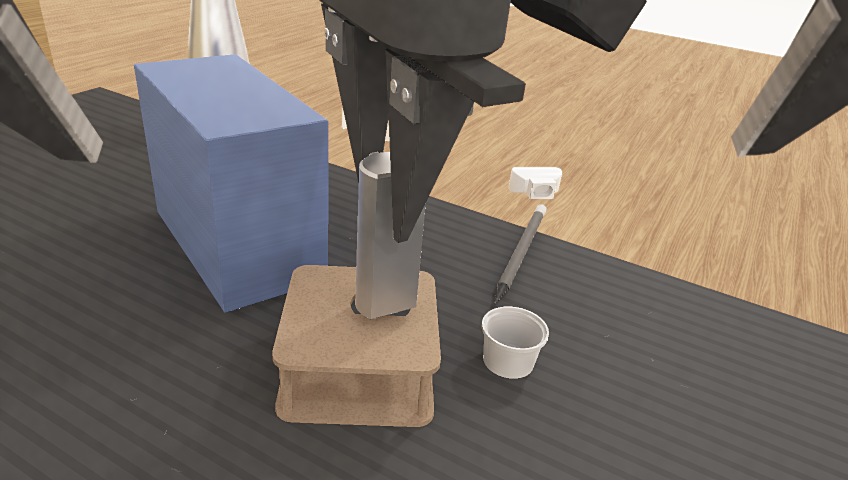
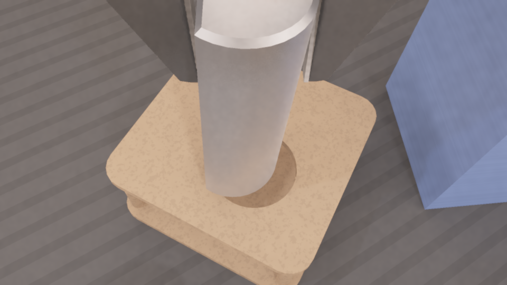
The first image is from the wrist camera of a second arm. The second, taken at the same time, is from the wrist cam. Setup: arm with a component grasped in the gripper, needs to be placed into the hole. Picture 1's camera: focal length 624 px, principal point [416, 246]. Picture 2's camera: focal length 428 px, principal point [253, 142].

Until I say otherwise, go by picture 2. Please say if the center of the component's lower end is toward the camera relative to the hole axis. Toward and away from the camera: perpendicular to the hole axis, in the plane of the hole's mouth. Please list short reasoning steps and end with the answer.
Picture 2: tip at [232, 157], hole at [253, 167]
Picture 1: tip at [385, 305], hole at [380, 304]
Let g be the gap along the axis, d the offset away from picture 2's camera, and s the offset to the right in picture 2
s ≈ -7.0 mm
In picture 2 it looks 2.6 mm out along the axis: 0.44 g + 0.9 d + 0.05 s = 2.6
In picture 1 it looks -0.5 mm out along the axis: 0.79 g - 0.28 d + 0.55 s = -0.5
Solving: g = 4.6 mm, d = 1.0 mm
So: no

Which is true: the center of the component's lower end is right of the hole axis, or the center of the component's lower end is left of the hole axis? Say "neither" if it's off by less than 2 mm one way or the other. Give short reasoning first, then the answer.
Tip at [232, 157], hole at [253, 167]
Gap along the axis ≈ 4.6 mm
Pushed straight in, it lands at [232, 163]
Its miss has a component of 21.1 px left
Scale that way ≈ 3.02 px/mm
Offset = 21.1 / 3.02 = 7.0 mm
So: left

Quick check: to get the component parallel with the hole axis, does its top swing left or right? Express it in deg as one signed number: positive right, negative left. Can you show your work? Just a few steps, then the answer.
Tip at [232, 157]
50 mm back along its center line: [238, 56]
If it were straight, that would be at [231, 53]
The difference has a component of 7.1 px right
At about 4.55 px/mm, that's 7.1 / 4.55 = 1.6 mm
Its top leans asin(1.6 / 50) = 2° that way, so its tip points left
So: -2

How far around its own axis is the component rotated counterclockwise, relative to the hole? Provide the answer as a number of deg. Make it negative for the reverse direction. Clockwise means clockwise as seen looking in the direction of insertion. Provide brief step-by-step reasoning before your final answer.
Across its tip, its midline runs from [202, 156] to [263, 158]
Matched to the hole, that would run from [206, 144] to [259, 170]
So it's rolled about 28° counterclockwise
So: 28

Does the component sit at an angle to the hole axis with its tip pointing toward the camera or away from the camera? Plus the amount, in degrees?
1° away
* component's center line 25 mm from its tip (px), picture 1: [388, 259]
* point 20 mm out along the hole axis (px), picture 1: [383, 269]
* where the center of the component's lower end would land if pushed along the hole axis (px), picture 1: [385, 313]

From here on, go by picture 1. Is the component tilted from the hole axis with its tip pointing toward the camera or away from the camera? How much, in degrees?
2° toward
